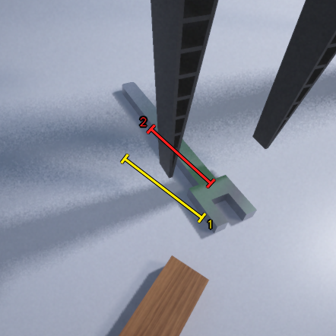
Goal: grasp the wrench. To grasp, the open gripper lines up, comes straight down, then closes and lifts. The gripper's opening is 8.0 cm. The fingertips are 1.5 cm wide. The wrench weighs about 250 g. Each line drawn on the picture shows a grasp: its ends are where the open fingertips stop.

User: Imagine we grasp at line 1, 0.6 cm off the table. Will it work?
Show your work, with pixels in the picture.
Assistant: Open fingertips: (124, 158) and (201, 217)
Way in: a finger hits the wrench at (208, 215).
Answer: No.
